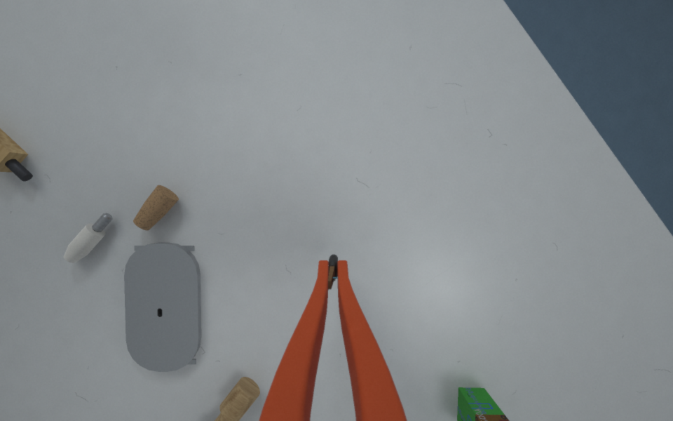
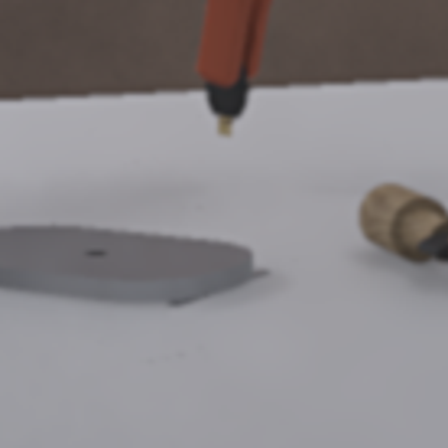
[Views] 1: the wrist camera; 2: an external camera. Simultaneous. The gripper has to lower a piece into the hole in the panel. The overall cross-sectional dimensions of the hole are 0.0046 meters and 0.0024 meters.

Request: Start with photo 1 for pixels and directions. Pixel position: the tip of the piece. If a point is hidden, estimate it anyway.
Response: [335, 258]

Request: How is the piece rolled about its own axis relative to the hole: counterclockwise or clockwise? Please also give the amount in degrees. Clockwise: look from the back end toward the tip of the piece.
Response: Unclear from this view: somewhere between 4° clockwise and 29° counterclockwise. I'd look again from closer, or from another side.

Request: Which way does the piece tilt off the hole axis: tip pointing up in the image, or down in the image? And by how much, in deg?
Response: Up, 8°

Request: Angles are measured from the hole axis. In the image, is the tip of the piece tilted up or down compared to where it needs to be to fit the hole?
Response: up

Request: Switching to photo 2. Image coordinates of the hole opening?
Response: [95, 253]

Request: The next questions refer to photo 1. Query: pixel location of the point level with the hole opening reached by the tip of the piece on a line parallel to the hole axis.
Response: [334, 256]

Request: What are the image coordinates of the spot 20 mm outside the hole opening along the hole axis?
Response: [139, 326]

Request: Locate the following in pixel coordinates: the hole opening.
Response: [159, 312]

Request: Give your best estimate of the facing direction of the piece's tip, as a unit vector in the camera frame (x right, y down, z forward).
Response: [0.08, -0.19, 0.98]

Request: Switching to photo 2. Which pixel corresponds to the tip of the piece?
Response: [224, 134]

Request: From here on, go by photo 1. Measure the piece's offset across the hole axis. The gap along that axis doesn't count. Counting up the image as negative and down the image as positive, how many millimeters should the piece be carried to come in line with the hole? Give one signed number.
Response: +32.2 mm

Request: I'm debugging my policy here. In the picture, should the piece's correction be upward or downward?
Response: Downward

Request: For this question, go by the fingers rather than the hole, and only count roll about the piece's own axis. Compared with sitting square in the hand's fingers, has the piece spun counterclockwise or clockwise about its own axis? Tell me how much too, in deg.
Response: Hard to tell from this view: probably between 14° clockwise and 19° counterclockwise. I'd look again from closer, or from another side.

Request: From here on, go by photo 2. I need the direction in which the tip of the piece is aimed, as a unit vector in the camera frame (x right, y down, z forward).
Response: [-0.02, 0.93, 0.36]

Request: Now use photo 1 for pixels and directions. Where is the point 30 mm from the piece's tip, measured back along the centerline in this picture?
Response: [330, 281]

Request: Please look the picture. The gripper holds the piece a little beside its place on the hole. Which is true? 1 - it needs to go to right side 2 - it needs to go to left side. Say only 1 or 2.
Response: 2

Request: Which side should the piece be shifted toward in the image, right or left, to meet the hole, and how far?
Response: Left, 99.3 mm

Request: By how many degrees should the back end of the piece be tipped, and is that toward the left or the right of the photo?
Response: 5°, toward the right.

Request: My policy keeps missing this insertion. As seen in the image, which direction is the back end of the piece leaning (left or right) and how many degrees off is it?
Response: Left, 5 degrees

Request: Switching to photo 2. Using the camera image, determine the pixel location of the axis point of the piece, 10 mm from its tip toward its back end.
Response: [226, 96]

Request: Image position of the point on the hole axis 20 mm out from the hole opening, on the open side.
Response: [90, 159]

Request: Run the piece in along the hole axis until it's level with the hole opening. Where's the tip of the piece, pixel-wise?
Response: [225, 164]
